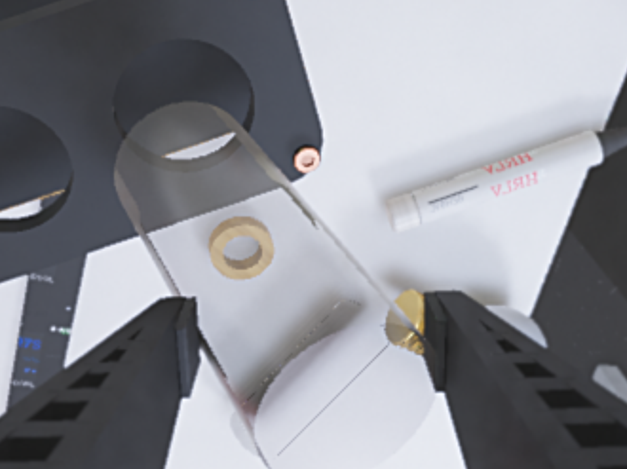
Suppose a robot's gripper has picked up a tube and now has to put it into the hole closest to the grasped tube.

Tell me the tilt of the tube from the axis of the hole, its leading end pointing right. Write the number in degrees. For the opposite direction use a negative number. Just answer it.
-12
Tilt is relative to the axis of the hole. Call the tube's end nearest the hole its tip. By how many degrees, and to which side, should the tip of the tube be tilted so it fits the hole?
12° to the right
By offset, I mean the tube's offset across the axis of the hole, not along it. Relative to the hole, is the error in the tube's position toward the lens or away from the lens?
Away from the lens
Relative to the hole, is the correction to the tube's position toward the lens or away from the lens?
Toward the lens
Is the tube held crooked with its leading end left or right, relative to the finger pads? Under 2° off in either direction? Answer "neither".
left
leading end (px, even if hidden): (183,167)
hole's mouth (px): (185,108)
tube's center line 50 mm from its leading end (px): (273,298)
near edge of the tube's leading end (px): (171,109)
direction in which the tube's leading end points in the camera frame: [-0.41, -0.56, 0.72]
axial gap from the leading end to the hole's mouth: 18.1 mm
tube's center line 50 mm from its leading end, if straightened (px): (211,310)
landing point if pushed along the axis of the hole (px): (176,129)
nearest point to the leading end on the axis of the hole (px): (193,145)
